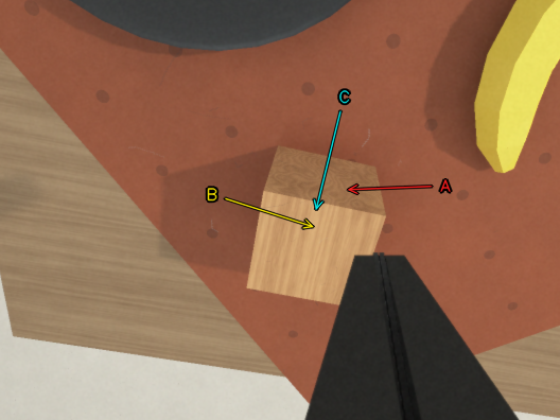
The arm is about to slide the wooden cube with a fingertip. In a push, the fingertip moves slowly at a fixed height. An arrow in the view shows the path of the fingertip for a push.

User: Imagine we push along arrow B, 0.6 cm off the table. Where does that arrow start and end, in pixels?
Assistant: From (225, 198) to (312, 226)

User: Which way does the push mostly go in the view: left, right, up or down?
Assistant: right

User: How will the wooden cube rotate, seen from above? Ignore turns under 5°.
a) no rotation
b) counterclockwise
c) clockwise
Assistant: b
